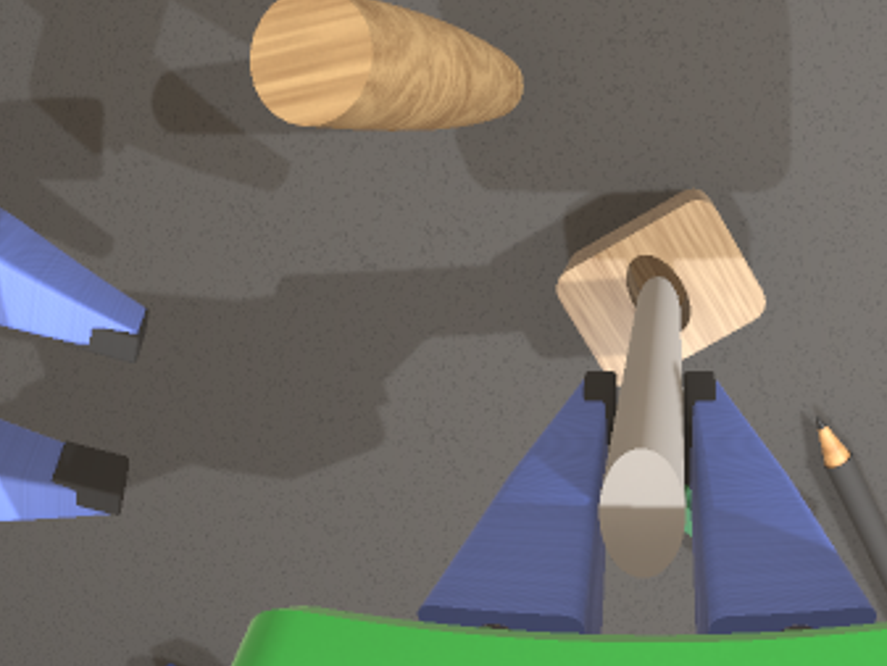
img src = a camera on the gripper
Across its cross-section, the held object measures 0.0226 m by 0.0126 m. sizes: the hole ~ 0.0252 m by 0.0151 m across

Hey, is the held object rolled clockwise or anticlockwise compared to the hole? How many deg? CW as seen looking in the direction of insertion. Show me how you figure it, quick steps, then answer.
Across its tip, its midline runs from [635, 315] to [680, 315]
Matched to the hole, that would run from [638, 326] to [677, 305]
So it's rolled about 30° clockwise
=> Clockwise, 30°
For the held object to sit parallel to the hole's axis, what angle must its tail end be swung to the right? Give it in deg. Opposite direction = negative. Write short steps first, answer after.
Tip at [657, 315]
50 mm back along its center line: [653, 377]
If it were straight, that would be at [658, 374]
The difference has a component of 5.5 px to the left
At about 4.59 px/mm, that's 5.5 / 4.59 = 1.2 mm
Its tail end leans asin(1.2 / 50) = 1° that way, so its tip points to the right
=> +1
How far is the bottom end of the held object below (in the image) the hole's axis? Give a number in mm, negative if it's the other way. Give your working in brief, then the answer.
Tip at [657, 315], hole at [658, 295]
Gap along the axis ≈ 1.6 mm
Pushed straight in, it lands at [657, 314]
Its miss has a component of 19.2 px toward the bottom of the picture
Scale that way ≈ 3.42 px/mm
Offset = 19.2 / 3.42 = 5.6 mm
=> +5.6
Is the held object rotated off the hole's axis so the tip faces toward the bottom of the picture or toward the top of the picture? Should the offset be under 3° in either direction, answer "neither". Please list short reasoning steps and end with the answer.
Tip at [657, 315]
50 mm back along its center line: [653, 377]
If it were straight, that would be at [658, 374]
The difference has a component of 2.7 px toward the bottom of the picture
At about 4.28 px/mm, that's 2.7 / 4.28 = 0.6 mm
Its tail end leans asin(0.6 / 50) = 1° that way, so its tip points toward the top of the picture
=> neither
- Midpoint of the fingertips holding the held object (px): [650, 402]
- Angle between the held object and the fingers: 16°
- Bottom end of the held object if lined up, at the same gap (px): [658, 296]
